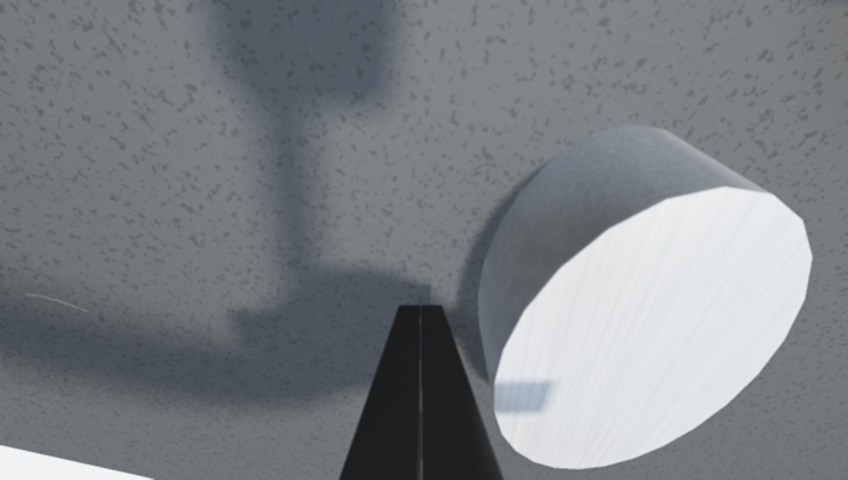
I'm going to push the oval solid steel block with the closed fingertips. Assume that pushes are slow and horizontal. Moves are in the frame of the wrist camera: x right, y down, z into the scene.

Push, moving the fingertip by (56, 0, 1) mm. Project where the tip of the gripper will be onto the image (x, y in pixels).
(571, 313)

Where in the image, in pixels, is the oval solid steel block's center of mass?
(599, 330)

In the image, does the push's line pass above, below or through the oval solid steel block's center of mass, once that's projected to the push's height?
Through it

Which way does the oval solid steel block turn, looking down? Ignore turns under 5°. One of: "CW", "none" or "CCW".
none
